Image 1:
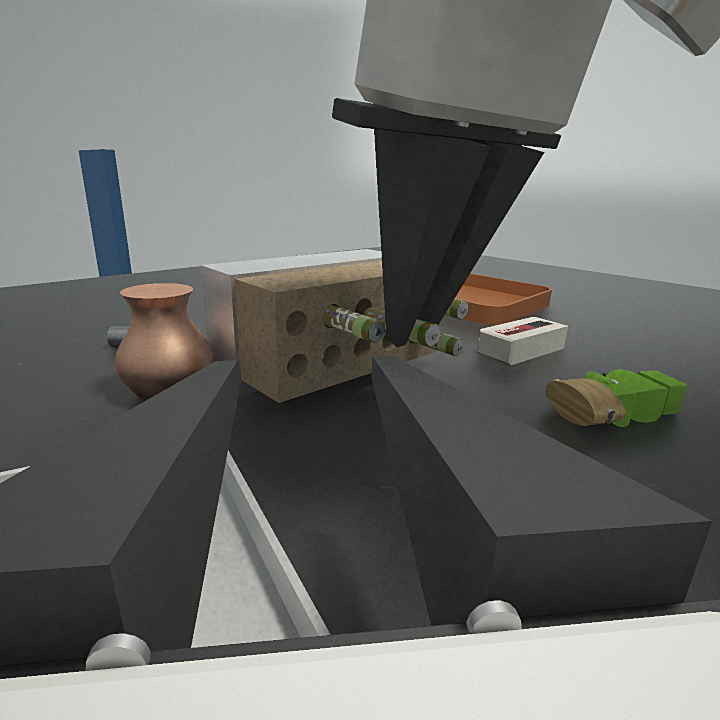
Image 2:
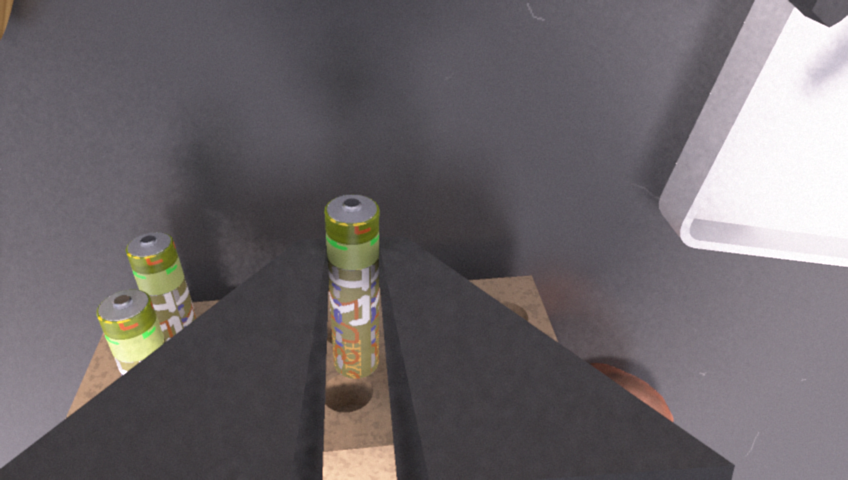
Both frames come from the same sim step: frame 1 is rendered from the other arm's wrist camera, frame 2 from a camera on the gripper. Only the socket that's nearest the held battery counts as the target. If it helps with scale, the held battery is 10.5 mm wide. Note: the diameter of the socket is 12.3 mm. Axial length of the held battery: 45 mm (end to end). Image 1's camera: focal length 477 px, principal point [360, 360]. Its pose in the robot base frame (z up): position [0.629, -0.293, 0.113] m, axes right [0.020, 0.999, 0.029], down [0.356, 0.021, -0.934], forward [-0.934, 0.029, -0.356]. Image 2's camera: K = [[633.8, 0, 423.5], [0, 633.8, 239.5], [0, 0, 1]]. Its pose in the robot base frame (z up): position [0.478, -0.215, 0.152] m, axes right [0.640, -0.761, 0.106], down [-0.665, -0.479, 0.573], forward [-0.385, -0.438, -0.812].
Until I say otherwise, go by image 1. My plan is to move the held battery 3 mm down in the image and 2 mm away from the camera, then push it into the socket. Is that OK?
No. That move goes the wrong way. Tilt the held battery's tail end 4.0 degrees away from the camera, pivoting on its tip. Move the held battery 3 mm up in the image and 2 mm away from the camera. Then guide it straight in.
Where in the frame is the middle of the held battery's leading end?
[369, 317]
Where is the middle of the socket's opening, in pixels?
[363, 309]
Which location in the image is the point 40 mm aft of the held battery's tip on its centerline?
[426, 333]
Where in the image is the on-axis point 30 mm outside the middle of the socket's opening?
[405, 322]
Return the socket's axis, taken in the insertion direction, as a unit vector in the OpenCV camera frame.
[-0.67, -0.28, 0.69]
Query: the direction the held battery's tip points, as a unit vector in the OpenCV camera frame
[-0.63, -0.25, 0.74]
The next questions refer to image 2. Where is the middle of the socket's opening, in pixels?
[347, 392]
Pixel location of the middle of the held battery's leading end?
[356, 362]
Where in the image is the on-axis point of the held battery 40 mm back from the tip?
[352, 225]
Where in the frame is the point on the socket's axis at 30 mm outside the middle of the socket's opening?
[335, 296]
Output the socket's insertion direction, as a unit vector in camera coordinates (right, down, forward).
[0.02, 0.82, 0.58]
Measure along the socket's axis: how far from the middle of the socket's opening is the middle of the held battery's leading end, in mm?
8 mm
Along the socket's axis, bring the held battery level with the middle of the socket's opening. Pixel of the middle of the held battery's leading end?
[358, 384]
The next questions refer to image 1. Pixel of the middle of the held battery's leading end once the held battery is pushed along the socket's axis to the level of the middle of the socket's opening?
[359, 314]
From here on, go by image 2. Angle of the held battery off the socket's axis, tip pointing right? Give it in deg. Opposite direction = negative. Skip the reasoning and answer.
-3.0
